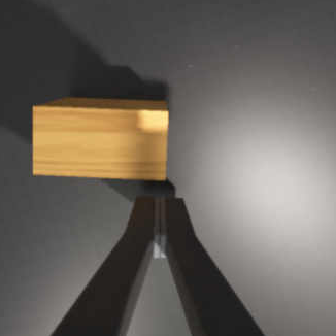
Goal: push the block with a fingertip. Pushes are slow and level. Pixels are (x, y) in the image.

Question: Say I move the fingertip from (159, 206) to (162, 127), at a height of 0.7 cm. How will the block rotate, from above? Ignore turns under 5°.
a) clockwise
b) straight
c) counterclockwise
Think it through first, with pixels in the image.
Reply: In the image, it goes mostly up.
The center of mass is at (108, 132). Projected to the push's height, it's at (113, 127).
The push's line passes right of the center of mass.
Pushing up, right of the center of mass, turns it counterclockwise.
Answer: c
